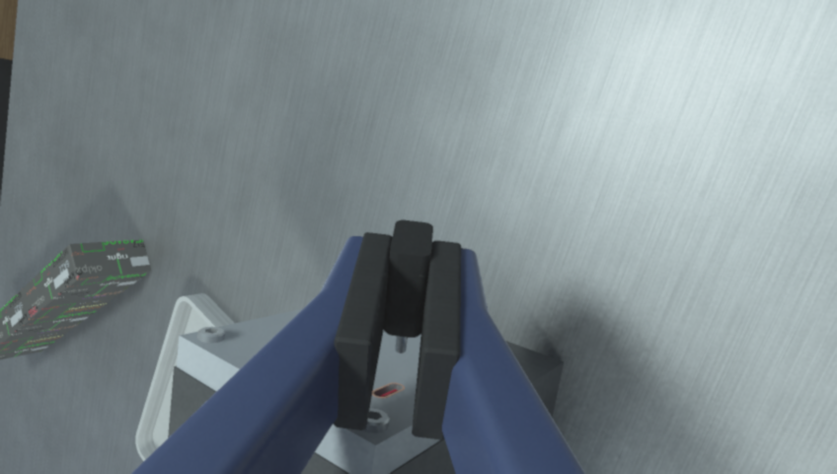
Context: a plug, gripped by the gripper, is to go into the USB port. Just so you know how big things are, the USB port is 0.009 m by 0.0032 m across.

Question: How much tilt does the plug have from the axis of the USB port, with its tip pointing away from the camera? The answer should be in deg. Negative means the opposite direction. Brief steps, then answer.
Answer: If it were straight, the plug would be seen about 69° from end-on
It's seen about 46° from end-on
Its tail end leans 69 - 46 = 23° toward the camera, so its tip points away from the camera
So: +23

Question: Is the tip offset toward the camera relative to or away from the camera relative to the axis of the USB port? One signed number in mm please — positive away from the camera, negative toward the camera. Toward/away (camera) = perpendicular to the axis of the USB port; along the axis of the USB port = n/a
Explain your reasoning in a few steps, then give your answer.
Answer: Tip at [401, 341], USB port at [388, 390]
Gap along the axis ≈ 11.6 mm
Pushed straight in, it lands at [394, 387]
Its miss has a component of 3.3 px away from the camera
Scale that way ≈ 1.9 px/mm
Offset = 3.3 / 1.9 = 1.7 mm
So: +1.7

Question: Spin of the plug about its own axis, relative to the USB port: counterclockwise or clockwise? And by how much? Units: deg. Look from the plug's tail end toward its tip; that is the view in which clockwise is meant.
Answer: counterclockwise, 34°

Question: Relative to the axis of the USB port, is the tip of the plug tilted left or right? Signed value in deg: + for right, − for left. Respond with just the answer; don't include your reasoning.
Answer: +2
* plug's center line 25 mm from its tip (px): [410, 252]
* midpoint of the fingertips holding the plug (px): [408, 278]
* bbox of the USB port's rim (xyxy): [373, 383, 402, 397]
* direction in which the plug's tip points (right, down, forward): [-0.09, 0.83, 0.55]
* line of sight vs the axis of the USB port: 65°
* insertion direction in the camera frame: [-0.15, 0.97, 0.17]
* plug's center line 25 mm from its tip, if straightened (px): [418, 236]
